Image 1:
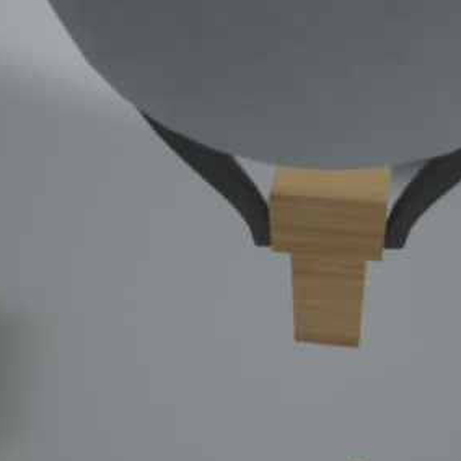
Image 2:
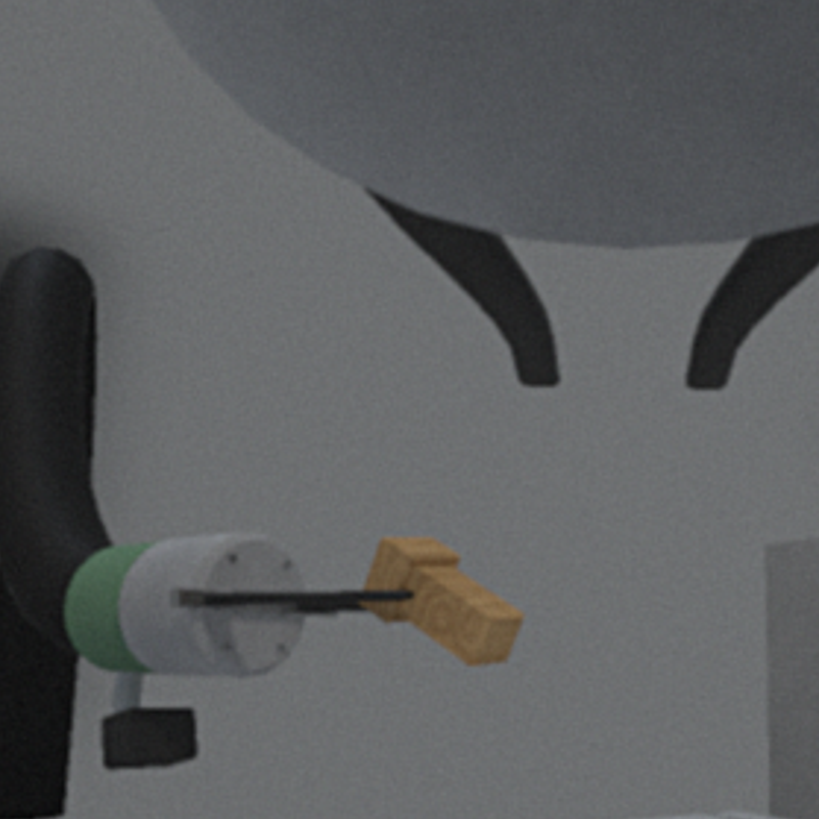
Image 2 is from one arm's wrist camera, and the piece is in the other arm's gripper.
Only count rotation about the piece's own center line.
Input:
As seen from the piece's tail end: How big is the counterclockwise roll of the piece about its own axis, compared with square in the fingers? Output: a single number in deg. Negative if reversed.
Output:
-6
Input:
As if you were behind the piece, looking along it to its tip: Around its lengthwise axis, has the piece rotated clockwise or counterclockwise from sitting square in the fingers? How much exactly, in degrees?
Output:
clockwise, 6°
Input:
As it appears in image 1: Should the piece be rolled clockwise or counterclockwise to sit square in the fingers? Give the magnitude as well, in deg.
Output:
counterclockwise, 6°
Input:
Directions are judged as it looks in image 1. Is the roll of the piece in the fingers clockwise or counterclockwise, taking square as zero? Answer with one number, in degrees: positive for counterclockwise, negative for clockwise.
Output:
-6
